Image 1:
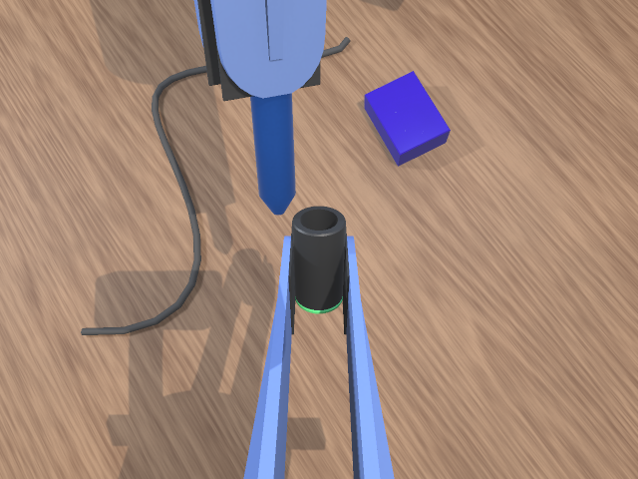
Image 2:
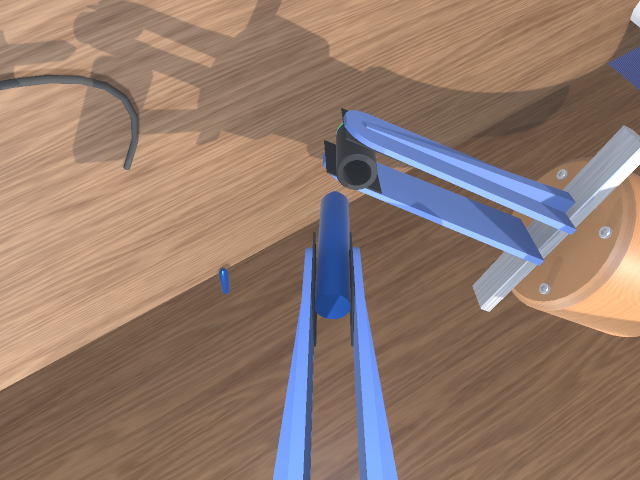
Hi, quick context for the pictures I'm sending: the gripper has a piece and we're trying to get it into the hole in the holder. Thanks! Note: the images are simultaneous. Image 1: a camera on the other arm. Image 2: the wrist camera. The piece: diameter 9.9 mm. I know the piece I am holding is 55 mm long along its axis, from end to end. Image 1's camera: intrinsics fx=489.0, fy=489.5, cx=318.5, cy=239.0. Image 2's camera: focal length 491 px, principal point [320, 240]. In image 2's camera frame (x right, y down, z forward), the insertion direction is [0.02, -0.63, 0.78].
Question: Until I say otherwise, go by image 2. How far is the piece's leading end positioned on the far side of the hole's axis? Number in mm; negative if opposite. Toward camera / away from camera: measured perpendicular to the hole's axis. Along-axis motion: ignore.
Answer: +8.3
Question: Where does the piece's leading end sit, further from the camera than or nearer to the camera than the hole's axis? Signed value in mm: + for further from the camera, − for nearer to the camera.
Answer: +8.3
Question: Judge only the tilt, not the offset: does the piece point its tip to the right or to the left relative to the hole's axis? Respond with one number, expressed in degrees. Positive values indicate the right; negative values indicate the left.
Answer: +1
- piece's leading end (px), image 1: [278, 211]
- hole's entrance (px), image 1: [319, 219]
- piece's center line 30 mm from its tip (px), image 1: [271, 105]
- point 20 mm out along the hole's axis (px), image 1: [319, 152]
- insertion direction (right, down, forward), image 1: [0.00, 0.81, 0.59]
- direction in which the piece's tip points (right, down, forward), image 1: [0.01, 0.81, 0.58]
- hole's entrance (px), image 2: [356, 173]
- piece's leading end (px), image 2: [335, 194]
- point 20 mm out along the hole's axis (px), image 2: [359, 205]
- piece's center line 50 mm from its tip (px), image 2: [332, 293]
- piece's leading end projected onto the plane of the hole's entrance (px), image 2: [335, 193]
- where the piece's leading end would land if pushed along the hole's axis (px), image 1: [278, 213]
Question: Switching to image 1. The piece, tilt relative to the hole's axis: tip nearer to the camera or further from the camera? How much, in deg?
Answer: nearer, 1 degree
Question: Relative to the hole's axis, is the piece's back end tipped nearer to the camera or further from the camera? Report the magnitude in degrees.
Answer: further, 1 degree
